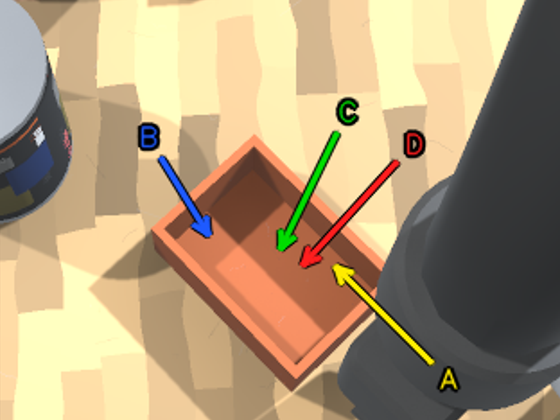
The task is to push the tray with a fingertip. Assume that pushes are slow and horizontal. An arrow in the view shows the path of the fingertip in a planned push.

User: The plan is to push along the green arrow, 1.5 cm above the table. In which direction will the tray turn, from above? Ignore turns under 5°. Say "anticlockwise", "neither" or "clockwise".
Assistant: neither
